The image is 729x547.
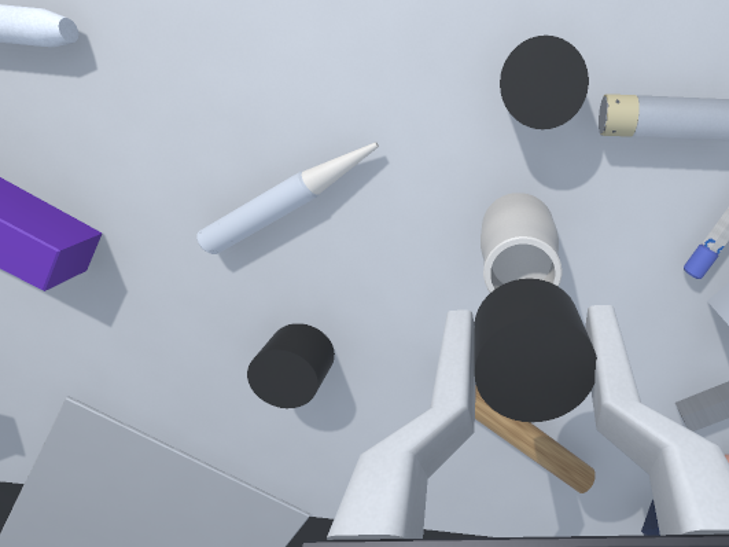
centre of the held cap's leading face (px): [526, 326]
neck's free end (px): [522, 274]
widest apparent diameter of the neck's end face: 76 px
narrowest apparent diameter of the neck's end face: 69 px
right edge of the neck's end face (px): [560, 270]
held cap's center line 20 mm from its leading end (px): [535, 369]
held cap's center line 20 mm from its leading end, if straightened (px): [530, 369]
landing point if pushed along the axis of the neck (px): [522, 288]
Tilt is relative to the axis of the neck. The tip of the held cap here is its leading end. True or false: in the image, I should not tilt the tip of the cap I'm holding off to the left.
True
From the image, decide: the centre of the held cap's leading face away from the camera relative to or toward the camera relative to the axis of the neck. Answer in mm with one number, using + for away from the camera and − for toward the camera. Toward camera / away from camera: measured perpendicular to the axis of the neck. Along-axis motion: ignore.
5.0
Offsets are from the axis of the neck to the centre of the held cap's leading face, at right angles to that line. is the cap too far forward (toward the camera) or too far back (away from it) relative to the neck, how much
too far back, 5.0 mm
